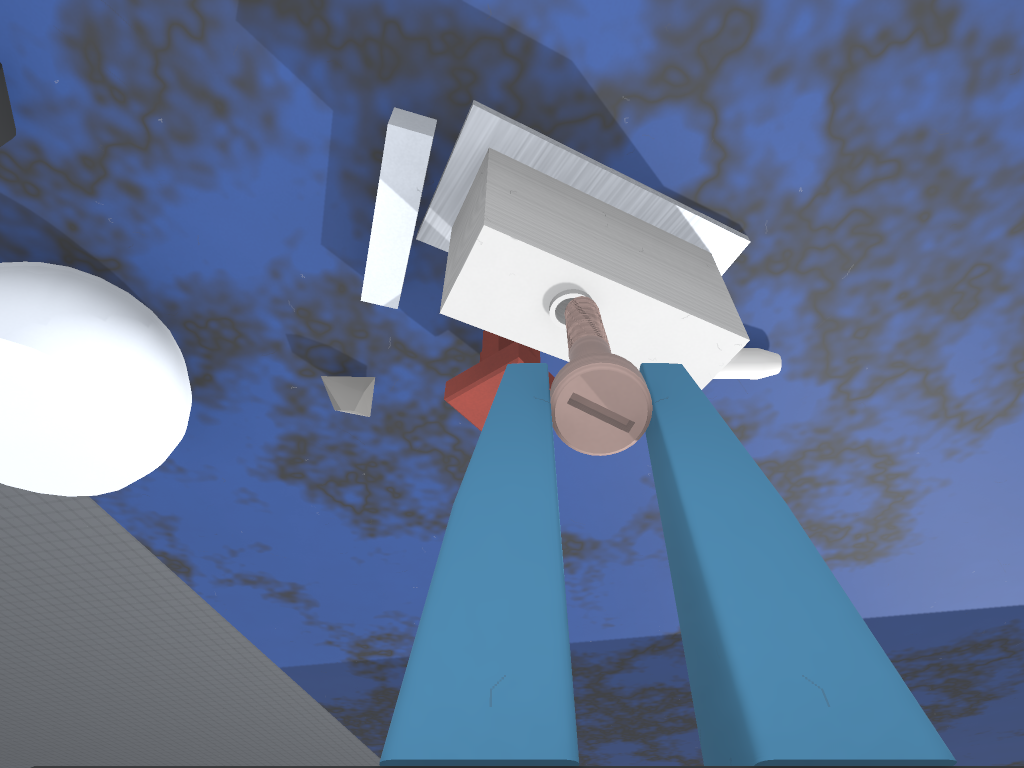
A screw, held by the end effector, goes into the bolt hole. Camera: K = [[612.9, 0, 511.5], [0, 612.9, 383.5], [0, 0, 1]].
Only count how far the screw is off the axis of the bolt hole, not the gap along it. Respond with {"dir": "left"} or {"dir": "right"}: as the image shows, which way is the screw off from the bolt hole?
{"dir": "right"}

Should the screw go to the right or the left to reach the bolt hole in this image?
The left

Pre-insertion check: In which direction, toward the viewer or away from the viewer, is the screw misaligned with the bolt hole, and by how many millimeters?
Toward the viewer, 7.0 mm

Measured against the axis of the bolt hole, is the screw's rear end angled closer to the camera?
Yes

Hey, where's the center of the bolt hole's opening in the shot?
(572, 312)

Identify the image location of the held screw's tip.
(581, 312)

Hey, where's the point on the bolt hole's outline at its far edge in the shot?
(573, 325)

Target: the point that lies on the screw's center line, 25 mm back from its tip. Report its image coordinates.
(588, 347)

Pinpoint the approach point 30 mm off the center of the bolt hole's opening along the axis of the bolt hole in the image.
(582, 396)

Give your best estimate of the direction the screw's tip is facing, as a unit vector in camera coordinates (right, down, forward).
[0.05, -0.38, 0.92]

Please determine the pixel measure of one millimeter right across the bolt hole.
4.0

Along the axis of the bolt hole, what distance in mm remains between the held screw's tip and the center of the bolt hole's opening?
10.0 mm

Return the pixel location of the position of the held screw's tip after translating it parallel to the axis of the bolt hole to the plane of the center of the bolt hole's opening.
(578, 287)

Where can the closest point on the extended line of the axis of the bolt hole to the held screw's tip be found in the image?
(575, 337)
